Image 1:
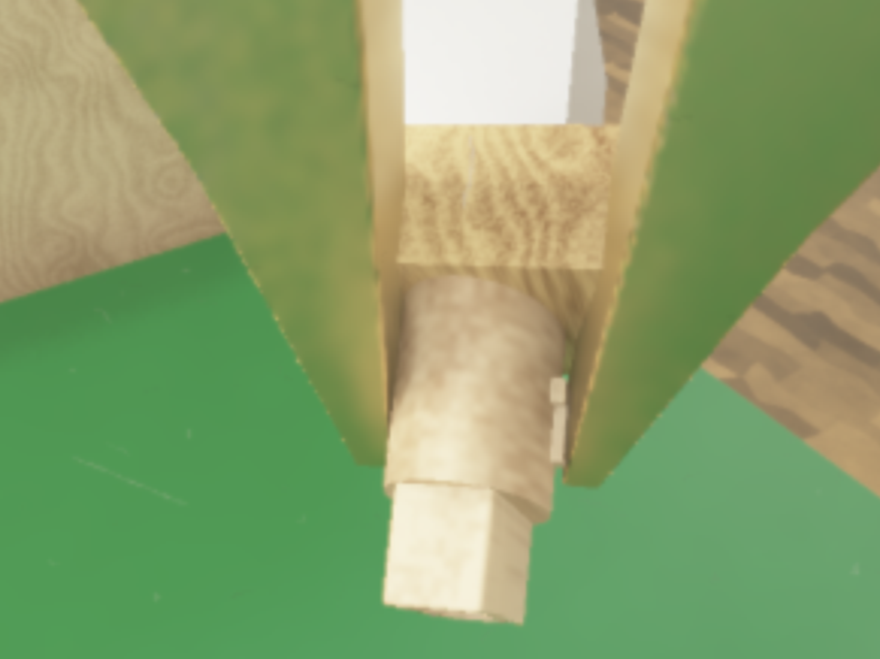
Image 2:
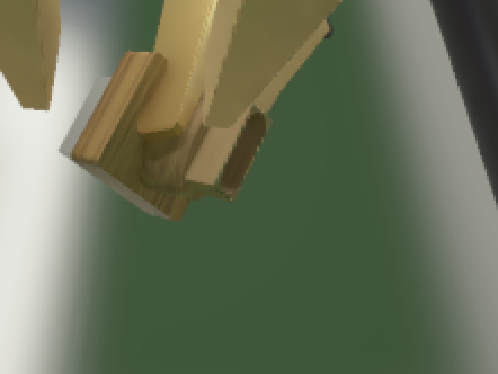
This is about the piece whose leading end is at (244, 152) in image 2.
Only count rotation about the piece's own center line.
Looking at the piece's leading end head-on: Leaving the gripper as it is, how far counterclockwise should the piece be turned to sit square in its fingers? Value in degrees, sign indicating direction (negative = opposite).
-12

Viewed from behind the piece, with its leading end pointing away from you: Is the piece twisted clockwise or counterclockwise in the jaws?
Clockwise
